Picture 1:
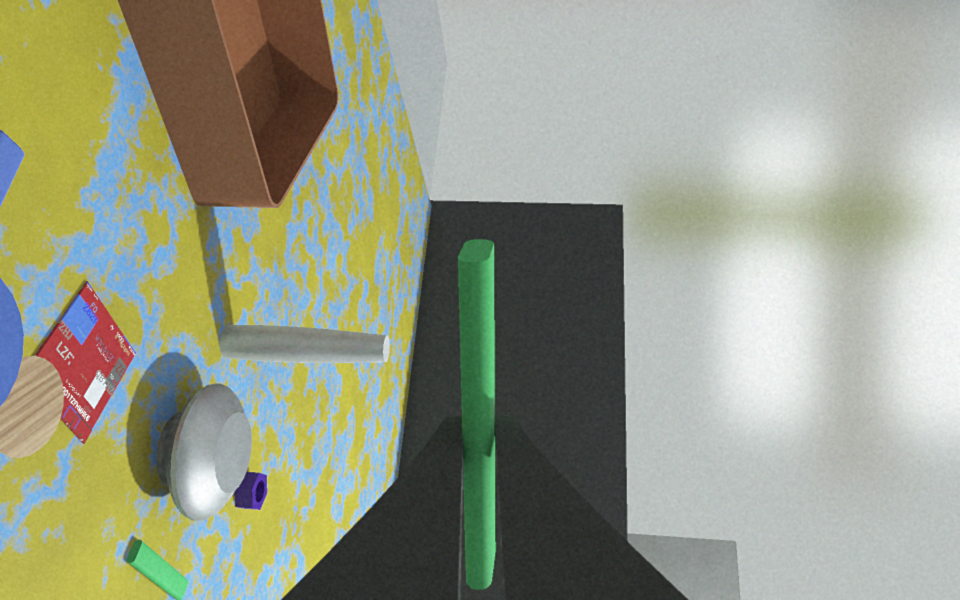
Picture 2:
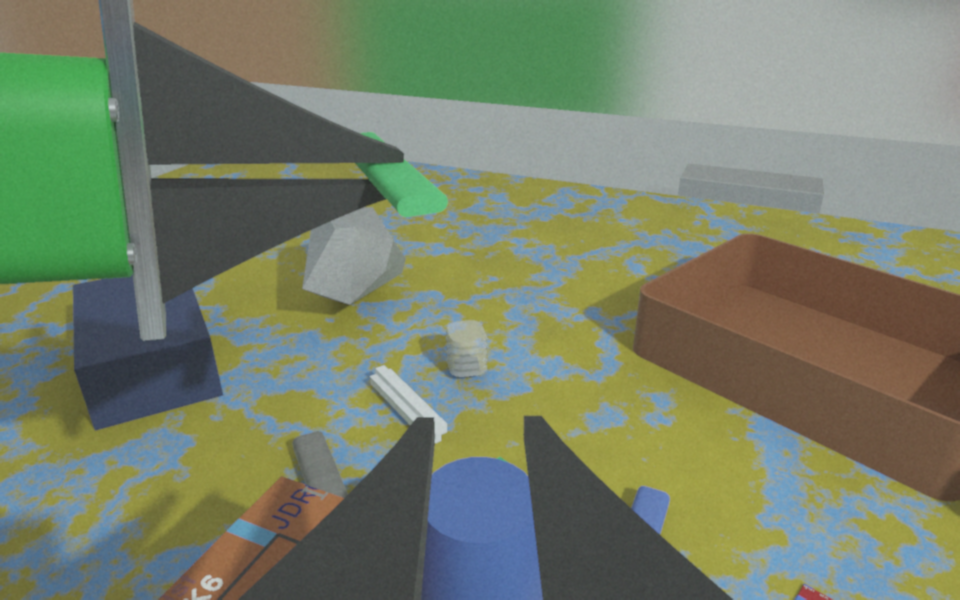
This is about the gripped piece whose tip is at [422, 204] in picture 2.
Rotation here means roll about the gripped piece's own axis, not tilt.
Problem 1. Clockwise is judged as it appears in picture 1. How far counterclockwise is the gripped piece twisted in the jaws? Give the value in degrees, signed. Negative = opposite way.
-6.7
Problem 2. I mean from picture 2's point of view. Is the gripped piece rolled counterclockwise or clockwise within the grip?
counterclockwise
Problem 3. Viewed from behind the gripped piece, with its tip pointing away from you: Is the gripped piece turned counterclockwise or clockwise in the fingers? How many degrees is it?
6.7 deg clockwise
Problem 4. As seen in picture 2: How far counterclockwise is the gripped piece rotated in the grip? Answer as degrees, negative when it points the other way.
6.7
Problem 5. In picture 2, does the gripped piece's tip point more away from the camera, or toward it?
toward
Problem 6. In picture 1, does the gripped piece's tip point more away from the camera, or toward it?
away
